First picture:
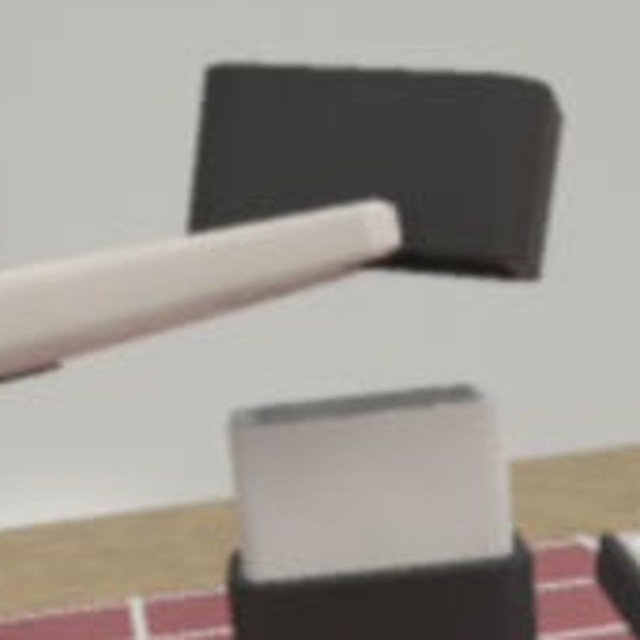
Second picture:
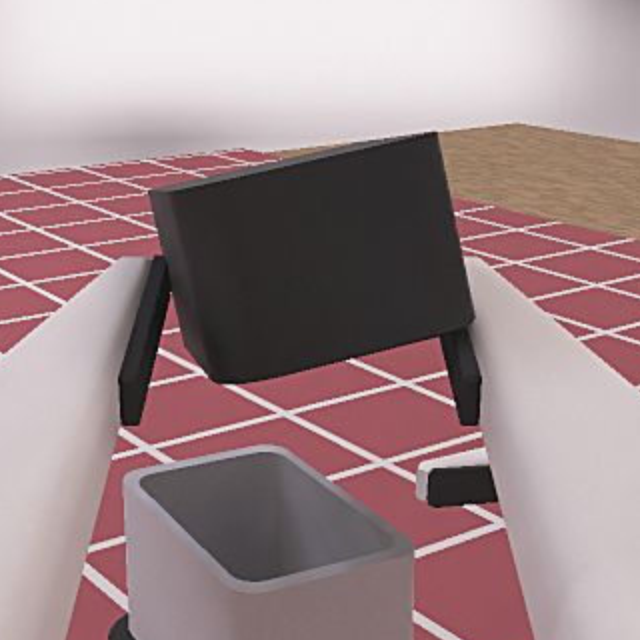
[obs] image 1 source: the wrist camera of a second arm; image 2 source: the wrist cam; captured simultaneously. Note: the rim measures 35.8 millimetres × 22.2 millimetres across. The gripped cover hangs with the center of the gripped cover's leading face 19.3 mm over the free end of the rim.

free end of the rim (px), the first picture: (359, 404)
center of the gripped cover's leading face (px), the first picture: (365, 259)
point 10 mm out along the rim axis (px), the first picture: (352, 330)
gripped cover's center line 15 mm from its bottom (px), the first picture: (380, 137)
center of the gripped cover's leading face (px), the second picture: (317, 334)
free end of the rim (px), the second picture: (260, 509)
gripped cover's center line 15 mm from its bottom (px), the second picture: (289, 207)
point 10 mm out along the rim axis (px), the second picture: (259, 428)
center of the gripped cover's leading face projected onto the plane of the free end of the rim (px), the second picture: (317, 489)
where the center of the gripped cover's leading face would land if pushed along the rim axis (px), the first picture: (378, 410)

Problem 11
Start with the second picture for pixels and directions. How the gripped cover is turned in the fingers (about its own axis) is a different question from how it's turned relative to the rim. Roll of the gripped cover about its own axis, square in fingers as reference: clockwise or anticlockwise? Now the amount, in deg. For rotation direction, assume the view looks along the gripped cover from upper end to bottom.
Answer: 11° anticlockwise

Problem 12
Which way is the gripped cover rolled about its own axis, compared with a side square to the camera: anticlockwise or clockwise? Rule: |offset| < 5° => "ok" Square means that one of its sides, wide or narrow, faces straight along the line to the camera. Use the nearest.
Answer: anticlockwise

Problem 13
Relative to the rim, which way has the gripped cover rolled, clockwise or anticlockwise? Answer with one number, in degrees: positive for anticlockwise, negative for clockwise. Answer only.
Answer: -16

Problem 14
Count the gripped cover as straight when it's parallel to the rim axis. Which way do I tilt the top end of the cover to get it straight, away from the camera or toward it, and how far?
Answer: Toward the camera, 9 degrees

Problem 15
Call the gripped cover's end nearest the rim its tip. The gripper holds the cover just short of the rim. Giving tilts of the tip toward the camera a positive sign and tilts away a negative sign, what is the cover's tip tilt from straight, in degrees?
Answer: +9°

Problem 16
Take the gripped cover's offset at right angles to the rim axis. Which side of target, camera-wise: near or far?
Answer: Far.

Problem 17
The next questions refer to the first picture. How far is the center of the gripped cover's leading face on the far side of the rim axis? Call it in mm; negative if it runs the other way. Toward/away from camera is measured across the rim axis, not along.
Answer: -8

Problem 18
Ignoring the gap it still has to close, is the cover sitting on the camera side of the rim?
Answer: Yes
